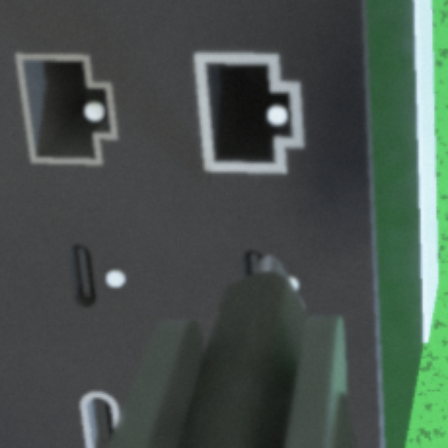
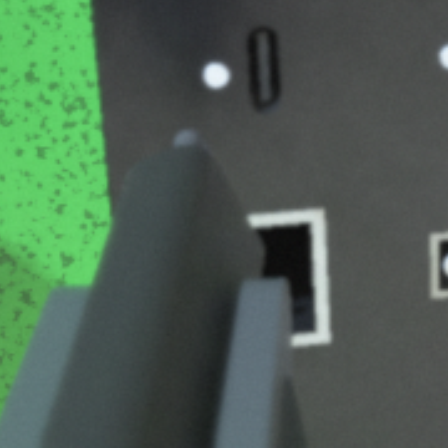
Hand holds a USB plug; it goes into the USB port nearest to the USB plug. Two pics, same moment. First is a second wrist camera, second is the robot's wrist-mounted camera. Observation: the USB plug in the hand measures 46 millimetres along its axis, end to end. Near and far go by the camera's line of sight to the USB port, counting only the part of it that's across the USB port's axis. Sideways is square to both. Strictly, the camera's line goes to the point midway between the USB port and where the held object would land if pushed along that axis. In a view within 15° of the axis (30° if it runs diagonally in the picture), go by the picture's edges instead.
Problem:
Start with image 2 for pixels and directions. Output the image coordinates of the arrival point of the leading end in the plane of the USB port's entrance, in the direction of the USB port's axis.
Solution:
(205, 124)
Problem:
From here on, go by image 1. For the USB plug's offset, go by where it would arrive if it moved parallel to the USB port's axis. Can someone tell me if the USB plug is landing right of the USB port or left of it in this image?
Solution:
It's landing right of it.
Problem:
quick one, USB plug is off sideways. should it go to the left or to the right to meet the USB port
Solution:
to the left
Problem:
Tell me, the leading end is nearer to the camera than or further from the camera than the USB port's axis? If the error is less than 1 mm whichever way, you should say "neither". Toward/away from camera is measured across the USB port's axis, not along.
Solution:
nearer
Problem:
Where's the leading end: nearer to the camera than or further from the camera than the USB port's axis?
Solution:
nearer
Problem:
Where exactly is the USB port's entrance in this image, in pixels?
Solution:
(254, 282)
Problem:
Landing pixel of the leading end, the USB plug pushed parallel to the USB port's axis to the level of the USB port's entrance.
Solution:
(297, 247)
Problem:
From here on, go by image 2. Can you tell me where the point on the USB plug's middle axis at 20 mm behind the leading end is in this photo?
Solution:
(173, 312)
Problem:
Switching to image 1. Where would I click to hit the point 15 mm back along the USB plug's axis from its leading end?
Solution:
(264, 371)
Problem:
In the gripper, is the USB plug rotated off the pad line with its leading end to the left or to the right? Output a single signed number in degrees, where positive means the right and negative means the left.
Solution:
0
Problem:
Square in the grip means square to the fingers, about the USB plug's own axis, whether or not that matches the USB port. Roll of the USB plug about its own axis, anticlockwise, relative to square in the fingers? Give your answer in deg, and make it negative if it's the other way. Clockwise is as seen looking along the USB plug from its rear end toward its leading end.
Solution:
+23
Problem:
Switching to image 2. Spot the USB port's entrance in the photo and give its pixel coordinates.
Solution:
(264, 70)
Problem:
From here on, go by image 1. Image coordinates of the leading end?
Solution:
(282, 286)
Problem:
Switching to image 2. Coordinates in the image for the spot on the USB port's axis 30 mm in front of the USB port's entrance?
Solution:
(281, 259)
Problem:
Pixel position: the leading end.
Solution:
(206, 169)
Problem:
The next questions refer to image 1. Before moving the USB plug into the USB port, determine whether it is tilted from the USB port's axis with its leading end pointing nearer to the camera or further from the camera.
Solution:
further
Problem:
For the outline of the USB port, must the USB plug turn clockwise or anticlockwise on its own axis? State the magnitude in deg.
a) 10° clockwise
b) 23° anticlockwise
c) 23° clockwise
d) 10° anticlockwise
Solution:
c
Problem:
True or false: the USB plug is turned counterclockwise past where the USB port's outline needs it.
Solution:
True
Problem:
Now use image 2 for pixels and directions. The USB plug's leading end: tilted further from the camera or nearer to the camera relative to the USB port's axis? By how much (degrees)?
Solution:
0°
